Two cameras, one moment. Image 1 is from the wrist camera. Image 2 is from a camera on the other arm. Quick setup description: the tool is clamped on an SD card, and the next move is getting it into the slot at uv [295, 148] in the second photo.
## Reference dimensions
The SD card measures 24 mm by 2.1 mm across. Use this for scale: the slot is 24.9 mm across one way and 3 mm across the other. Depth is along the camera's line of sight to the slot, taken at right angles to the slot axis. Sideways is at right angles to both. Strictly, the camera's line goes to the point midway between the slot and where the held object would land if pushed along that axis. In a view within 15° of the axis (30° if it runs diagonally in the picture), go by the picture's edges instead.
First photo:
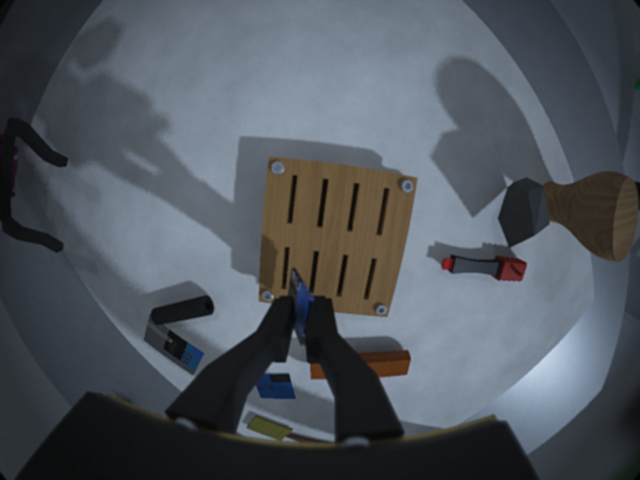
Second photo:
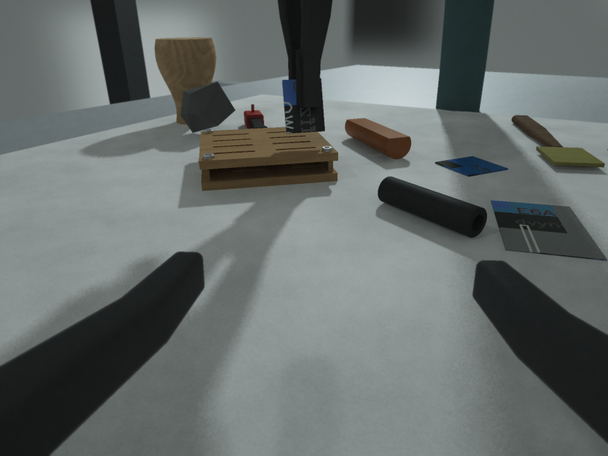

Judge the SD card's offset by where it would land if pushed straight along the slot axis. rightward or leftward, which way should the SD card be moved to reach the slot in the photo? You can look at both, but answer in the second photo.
leftward
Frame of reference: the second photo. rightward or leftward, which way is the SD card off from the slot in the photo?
rightward
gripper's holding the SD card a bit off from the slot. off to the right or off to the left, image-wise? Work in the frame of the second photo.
to the right
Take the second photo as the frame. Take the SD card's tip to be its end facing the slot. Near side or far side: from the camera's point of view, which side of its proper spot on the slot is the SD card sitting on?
Far side
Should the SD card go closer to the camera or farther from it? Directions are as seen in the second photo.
Closer
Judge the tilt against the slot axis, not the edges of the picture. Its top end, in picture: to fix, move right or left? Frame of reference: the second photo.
right
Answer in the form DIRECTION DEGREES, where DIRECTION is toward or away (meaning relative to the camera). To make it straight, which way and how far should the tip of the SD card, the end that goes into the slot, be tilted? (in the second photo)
away 20
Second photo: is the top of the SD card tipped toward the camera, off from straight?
no
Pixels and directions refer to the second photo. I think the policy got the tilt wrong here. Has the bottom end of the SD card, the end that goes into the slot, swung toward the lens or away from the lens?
toward
